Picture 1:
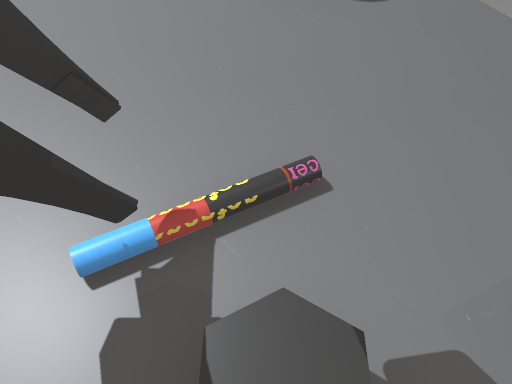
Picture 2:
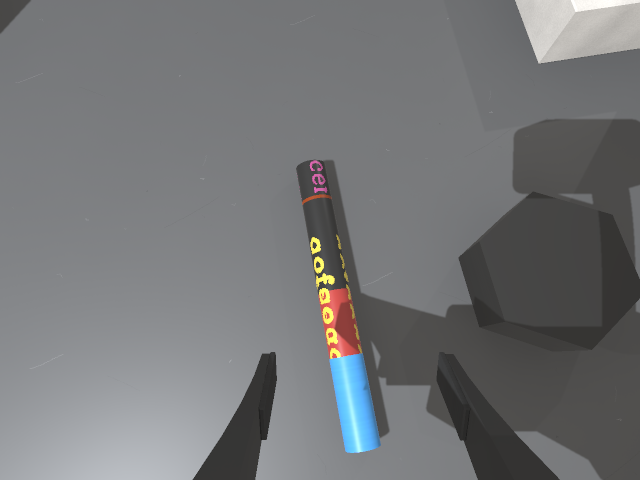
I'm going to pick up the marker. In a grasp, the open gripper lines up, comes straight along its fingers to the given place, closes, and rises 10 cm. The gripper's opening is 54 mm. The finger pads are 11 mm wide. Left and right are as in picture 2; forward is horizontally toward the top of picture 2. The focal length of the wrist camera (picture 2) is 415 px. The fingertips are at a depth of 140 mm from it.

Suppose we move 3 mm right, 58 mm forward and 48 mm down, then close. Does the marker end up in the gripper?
No.
